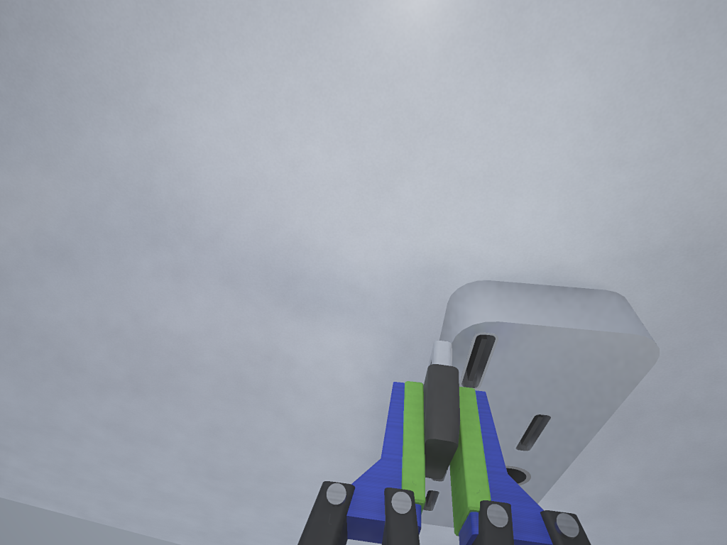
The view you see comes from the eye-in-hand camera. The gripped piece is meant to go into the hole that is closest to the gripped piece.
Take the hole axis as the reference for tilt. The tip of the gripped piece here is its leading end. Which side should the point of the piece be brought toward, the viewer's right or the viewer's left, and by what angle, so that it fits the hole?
The viewer's left, 4°
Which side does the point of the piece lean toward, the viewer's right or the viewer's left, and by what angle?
The viewer's right, 4°
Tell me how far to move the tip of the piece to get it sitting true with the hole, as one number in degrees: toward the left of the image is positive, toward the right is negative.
4°
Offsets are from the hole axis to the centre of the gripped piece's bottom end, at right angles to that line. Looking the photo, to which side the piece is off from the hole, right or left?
Left
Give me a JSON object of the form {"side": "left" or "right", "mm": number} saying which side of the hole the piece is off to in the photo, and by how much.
{"side": "left", "mm": 13.5}
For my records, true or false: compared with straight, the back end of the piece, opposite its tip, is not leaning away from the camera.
False
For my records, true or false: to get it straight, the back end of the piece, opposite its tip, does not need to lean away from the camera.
True
